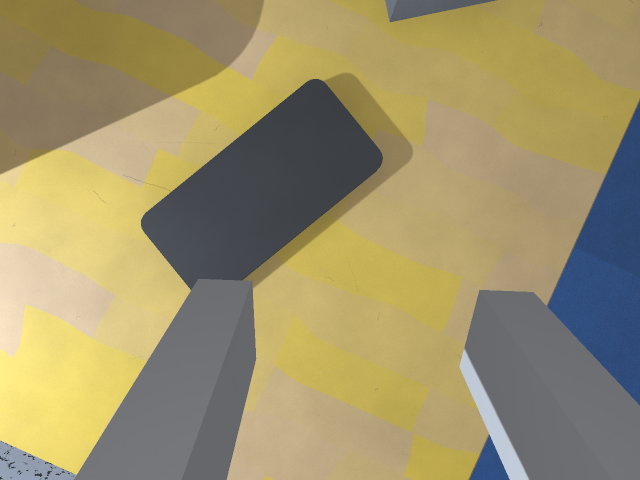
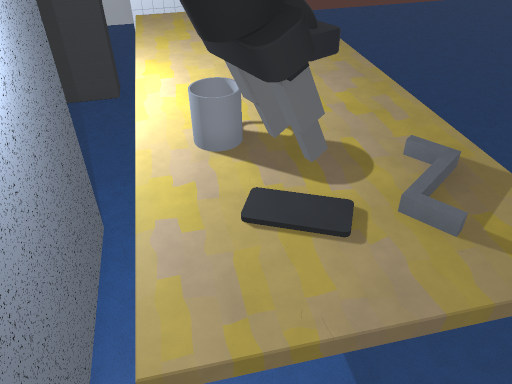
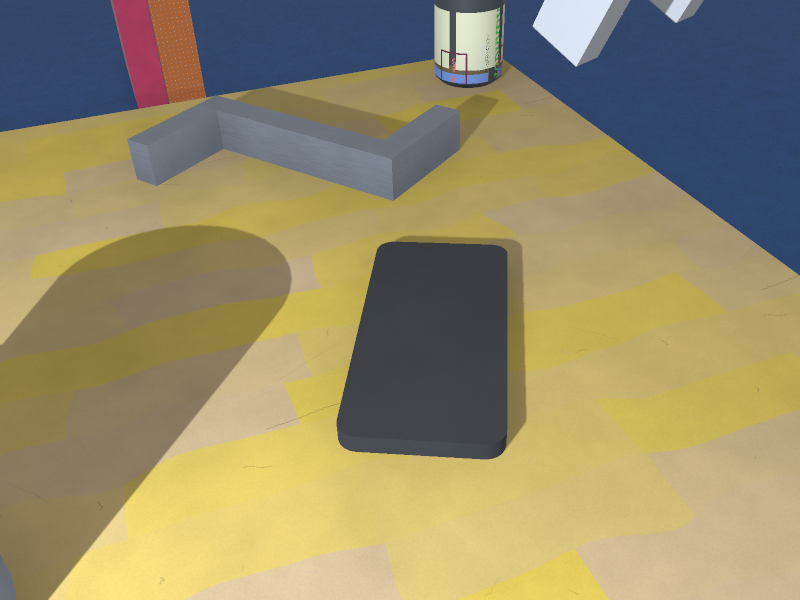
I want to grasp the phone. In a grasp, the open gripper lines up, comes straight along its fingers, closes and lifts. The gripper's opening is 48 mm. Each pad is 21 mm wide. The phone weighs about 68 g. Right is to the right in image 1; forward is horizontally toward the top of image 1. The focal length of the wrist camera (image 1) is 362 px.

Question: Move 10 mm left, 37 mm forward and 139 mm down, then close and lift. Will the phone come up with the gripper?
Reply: No.
